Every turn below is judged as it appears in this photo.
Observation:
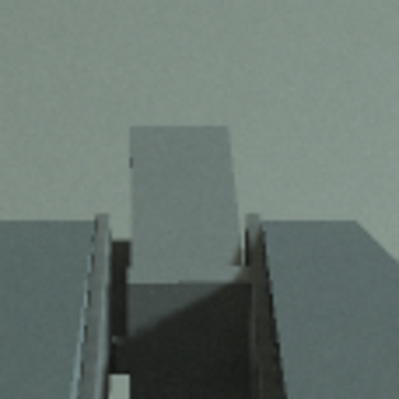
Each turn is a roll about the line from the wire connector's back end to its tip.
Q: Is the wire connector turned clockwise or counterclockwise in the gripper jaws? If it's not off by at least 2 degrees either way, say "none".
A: none
